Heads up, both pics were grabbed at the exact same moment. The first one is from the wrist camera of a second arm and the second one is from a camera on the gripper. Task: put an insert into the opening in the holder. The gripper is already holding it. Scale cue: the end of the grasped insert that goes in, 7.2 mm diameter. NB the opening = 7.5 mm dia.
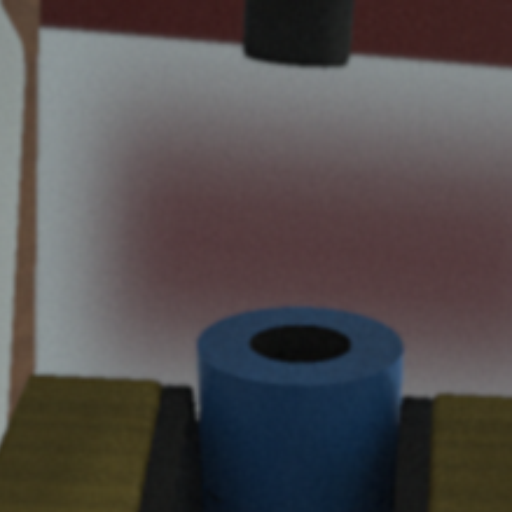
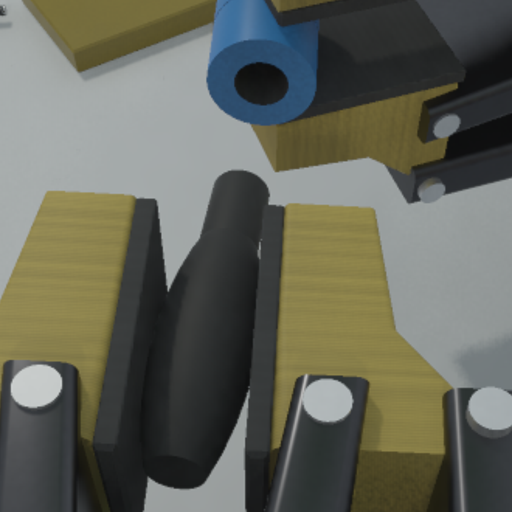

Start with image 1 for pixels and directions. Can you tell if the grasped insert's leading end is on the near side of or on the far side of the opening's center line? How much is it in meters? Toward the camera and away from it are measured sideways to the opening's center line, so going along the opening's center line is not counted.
Far side, 0.0013 m
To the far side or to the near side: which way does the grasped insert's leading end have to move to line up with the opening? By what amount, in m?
Near side, 0.0013 m
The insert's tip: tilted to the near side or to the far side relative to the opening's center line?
Near side
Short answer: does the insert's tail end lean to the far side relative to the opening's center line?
Yes
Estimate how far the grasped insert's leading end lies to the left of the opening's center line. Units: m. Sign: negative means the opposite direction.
0.0003
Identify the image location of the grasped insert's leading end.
[295, 60]
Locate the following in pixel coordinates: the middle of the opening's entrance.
[300, 343]
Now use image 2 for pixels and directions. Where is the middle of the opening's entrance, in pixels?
[261, 84]
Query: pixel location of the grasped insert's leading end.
[241, 190]
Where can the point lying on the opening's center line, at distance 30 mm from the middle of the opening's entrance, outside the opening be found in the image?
[246, 251]
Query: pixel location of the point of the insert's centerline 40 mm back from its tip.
[177, 461]
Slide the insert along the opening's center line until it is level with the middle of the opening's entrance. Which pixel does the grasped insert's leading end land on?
[252, 86]
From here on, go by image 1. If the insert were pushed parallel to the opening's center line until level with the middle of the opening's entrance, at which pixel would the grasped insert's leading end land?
[296, 336]
